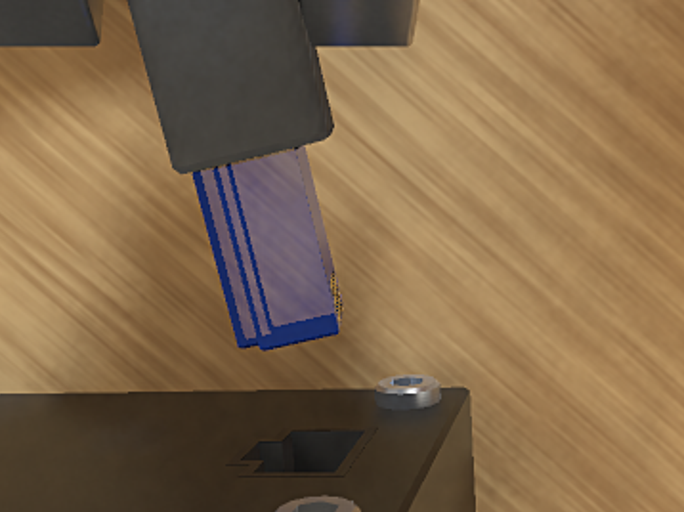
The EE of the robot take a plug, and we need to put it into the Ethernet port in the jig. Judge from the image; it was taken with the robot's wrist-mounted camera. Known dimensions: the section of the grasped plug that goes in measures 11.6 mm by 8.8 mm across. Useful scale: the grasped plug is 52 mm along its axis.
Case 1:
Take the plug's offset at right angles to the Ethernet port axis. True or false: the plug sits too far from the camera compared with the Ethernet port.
False

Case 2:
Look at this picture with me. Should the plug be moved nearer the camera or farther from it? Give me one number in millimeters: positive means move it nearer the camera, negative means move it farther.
-1 mm

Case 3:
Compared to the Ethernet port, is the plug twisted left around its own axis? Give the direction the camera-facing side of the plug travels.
No

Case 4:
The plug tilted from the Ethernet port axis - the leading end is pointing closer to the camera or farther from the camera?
Closer

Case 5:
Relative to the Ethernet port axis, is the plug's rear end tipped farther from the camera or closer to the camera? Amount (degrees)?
Farther, 2 deg

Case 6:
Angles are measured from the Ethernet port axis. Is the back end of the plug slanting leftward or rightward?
It slants leftward.

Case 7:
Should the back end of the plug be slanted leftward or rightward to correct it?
It should be slanted rightward.

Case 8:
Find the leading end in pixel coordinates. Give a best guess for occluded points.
(304, 330)

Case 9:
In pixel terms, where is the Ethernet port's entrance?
(311, 451)

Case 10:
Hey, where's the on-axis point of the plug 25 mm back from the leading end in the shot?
(228, 27)

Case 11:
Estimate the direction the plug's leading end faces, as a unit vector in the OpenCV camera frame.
[0.23, 0.93, 0.27]

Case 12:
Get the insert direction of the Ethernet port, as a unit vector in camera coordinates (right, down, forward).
[0.07, 0.95, 0.31]

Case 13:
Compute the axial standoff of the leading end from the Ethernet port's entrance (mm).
11 mm

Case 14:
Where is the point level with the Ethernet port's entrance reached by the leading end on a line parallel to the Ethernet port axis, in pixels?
(315, 456)

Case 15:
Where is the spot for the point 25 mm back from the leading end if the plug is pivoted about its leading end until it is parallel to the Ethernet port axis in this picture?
(276, 19)
